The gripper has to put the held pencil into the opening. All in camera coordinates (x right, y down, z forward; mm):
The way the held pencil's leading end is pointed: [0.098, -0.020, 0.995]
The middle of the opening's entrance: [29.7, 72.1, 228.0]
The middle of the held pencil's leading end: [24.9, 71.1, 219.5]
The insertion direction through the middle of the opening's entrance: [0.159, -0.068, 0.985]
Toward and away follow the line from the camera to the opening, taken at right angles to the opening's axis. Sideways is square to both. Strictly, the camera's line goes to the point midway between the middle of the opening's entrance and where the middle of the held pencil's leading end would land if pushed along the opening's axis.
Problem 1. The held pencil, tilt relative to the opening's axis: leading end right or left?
Left

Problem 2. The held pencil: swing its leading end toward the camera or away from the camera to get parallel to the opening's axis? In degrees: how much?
Toward, 3°

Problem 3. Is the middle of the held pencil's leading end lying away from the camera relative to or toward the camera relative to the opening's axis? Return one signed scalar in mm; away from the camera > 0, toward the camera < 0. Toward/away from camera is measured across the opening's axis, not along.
-1

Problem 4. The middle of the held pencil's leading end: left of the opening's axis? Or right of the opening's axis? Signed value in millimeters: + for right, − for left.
-4
